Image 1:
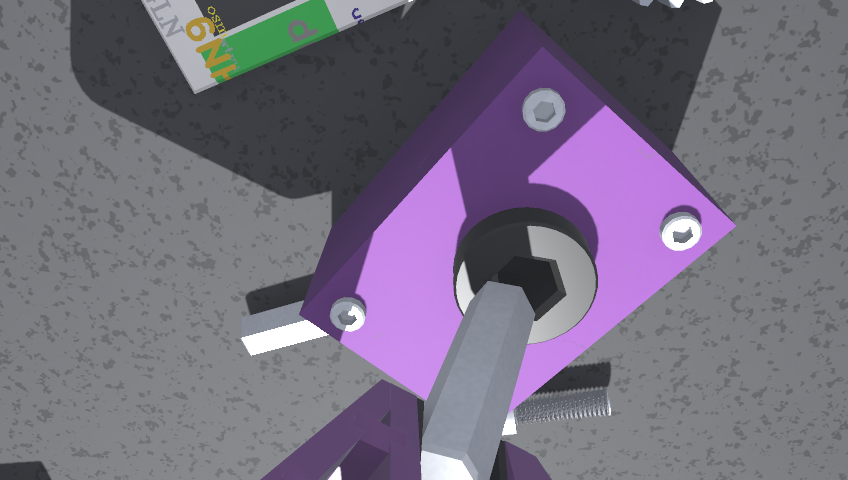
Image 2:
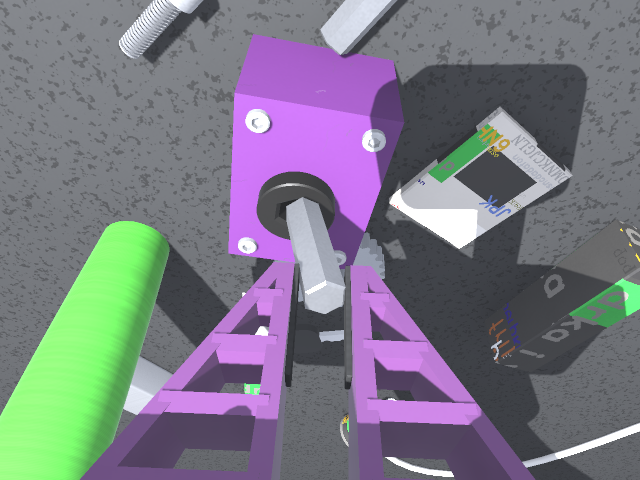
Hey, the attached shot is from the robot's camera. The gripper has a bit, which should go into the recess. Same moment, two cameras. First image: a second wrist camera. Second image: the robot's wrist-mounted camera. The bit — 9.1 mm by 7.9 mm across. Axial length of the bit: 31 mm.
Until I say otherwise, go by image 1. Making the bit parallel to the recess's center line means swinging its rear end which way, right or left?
Right
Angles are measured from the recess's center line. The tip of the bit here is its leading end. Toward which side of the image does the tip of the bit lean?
Right
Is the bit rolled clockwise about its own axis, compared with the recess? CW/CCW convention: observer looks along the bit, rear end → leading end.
No
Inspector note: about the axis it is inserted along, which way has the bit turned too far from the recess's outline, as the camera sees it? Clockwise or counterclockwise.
counterclockwise
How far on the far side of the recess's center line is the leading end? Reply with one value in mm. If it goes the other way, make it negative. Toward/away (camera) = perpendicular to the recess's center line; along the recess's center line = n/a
1
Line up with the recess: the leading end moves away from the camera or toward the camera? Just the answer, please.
Toward
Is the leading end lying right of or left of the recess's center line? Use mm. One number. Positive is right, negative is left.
-3
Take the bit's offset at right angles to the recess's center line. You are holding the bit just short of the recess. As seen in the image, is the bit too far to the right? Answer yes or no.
No
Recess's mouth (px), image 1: (525, 287)
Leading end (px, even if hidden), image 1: (503, 305)
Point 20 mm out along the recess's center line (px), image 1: (542, 382)
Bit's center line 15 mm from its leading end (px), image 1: (477, 375)
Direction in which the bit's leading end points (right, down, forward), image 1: [0.30, -0.47, 0.83]
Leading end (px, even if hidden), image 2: (302, 211)
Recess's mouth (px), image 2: (295, 214)
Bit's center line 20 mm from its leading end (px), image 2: (316, 263)
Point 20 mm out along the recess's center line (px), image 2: (289, 276)
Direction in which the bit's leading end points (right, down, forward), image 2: [-0.18, -0.60, 0.78]
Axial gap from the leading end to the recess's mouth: 2 mm
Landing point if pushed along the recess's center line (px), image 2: (302, 206)
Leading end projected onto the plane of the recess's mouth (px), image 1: (502, 297)
